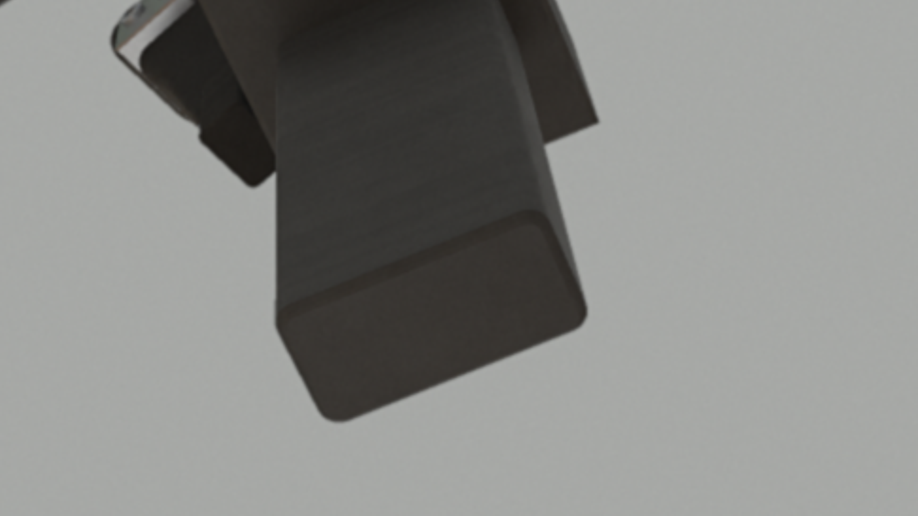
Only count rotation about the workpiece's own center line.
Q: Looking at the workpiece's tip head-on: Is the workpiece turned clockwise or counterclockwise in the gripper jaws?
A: clockwise
